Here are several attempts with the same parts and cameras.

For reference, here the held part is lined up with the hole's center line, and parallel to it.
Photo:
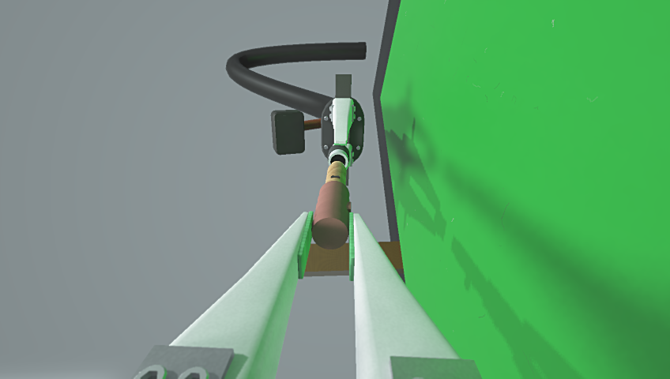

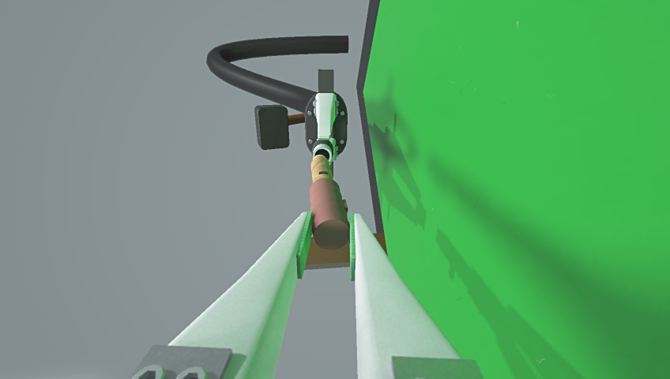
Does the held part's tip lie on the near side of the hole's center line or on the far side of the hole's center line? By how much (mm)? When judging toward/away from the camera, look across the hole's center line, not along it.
near side, 3 mm
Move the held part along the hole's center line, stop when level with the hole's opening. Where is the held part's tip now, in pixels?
(320, 152)
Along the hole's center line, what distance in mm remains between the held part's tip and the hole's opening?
Can't tell exactly at this size: roughly 13 to 38 mm. A closer look would settle it.

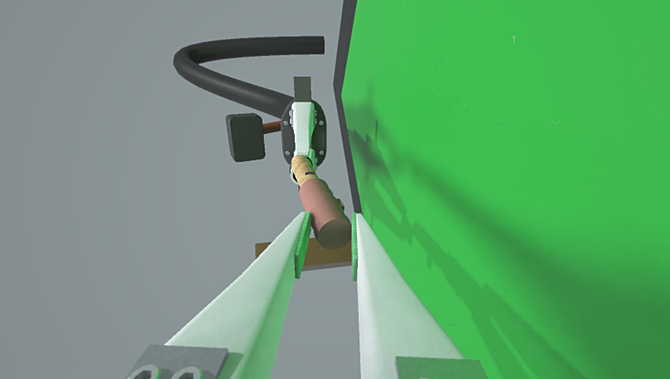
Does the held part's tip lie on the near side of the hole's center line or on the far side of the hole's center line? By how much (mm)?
near side, 11 mm
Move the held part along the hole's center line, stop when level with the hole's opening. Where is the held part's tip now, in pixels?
(299, 161)
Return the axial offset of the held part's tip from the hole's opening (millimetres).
1 mm

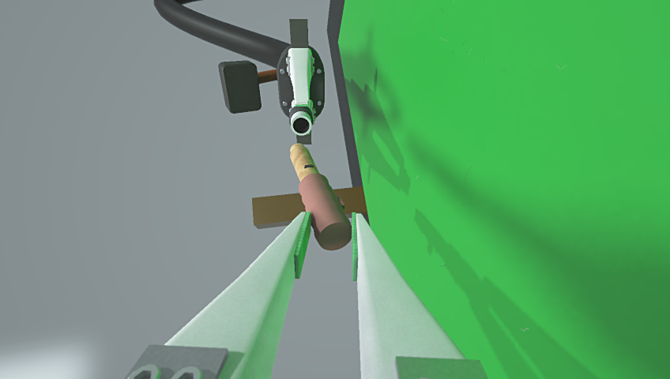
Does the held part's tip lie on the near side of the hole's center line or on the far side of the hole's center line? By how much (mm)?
far side, 12 mm
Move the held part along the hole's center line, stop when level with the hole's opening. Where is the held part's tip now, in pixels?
(297, 139)
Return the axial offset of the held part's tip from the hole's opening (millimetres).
18 mm

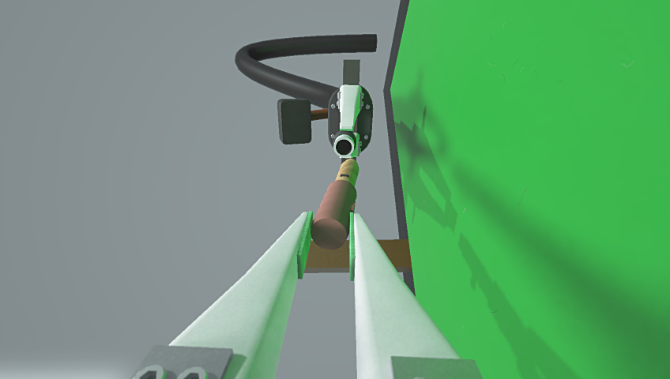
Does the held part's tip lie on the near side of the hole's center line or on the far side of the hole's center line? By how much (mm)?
far side, 10 mm
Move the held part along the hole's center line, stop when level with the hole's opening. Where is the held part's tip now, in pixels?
(351, 161)
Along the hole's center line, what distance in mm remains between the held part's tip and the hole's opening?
Can't tell exactly from nearly end-on: roughly 1 to 24 mm. A look from the side would settle it.

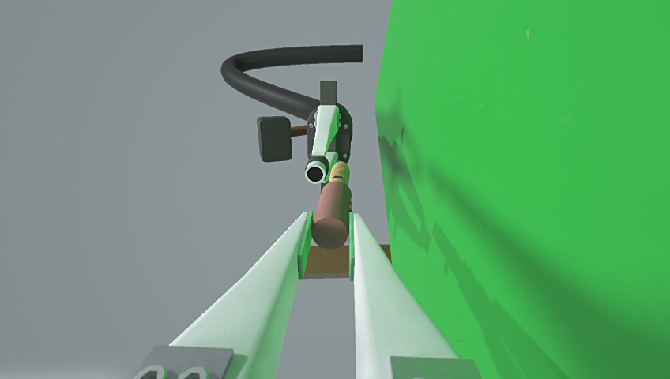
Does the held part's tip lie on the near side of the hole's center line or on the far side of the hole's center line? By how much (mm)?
near side, 10 mm
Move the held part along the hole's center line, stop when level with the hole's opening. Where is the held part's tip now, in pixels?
(341, 167)
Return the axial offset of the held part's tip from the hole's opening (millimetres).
1 mm

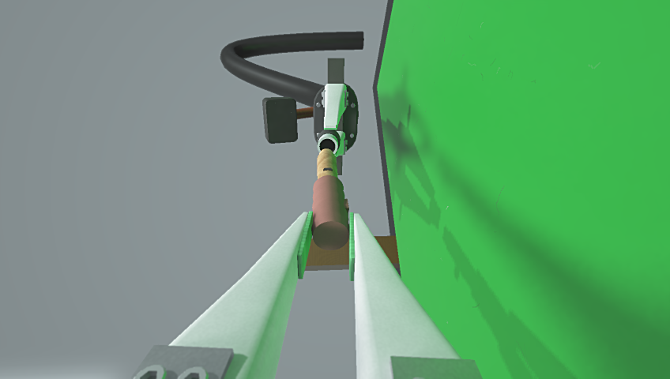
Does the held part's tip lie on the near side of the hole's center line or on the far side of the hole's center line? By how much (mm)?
far side, 4 mm
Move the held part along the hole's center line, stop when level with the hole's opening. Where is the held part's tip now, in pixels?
(327, 151)
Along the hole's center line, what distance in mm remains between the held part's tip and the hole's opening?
Can't tell exactly at this size: roughly 1 to 24 mm. A closer look would settle it.

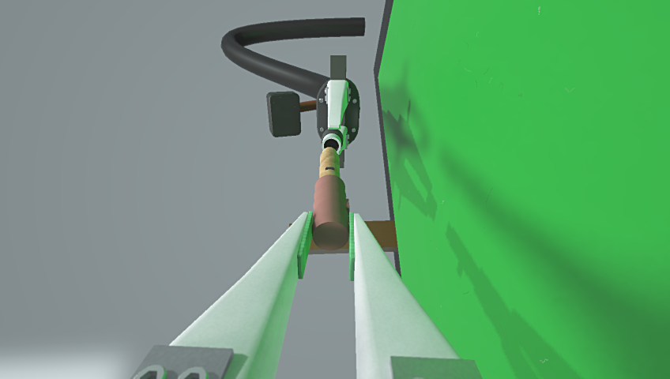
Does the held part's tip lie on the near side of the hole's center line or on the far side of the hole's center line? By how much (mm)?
near side, 2 mm
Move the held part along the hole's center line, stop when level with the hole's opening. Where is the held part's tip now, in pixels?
(331, 143)
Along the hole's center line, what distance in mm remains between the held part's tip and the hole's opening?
Can't tell exactly at this size: roughly 15 to 39 mm. A closer look would settle it.
